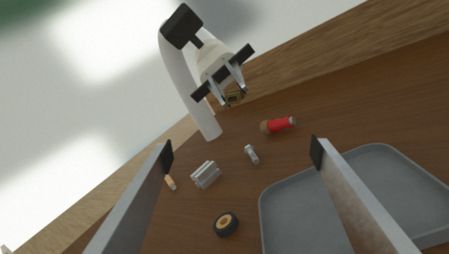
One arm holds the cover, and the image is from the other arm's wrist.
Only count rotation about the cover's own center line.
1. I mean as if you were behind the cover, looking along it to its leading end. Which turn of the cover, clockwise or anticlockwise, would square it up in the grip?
Clockwise
